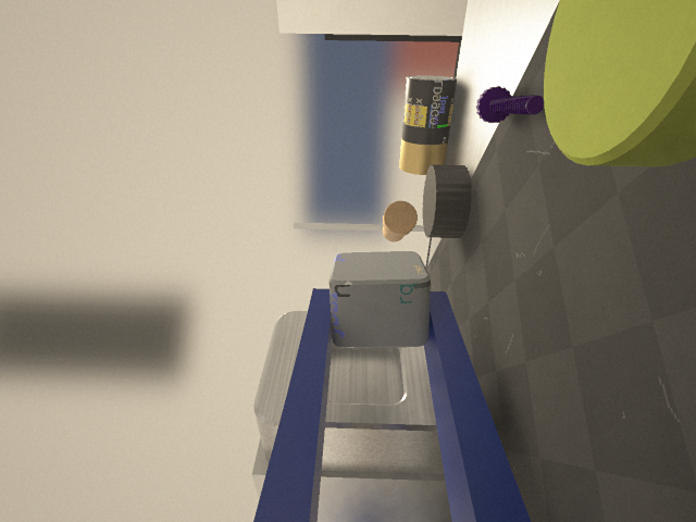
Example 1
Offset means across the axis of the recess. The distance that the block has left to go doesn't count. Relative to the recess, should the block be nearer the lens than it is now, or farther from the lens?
Farther
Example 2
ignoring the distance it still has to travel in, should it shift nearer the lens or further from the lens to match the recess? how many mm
further from the lens, 17.0 mm
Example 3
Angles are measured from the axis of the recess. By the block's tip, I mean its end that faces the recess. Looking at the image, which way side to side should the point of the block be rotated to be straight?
Left
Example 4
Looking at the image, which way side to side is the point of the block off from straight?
Right
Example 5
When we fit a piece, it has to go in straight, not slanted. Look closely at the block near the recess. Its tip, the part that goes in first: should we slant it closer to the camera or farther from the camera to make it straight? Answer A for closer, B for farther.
B
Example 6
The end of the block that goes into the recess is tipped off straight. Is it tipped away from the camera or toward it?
toward
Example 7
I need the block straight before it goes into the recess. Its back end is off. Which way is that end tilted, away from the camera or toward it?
Away from the camera.
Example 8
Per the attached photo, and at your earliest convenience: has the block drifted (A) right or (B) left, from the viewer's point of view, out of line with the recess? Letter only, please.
A
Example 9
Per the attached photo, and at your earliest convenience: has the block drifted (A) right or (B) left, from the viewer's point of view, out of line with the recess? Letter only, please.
A
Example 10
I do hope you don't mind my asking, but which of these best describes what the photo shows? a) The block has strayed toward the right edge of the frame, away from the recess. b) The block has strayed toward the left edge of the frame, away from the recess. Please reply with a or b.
a
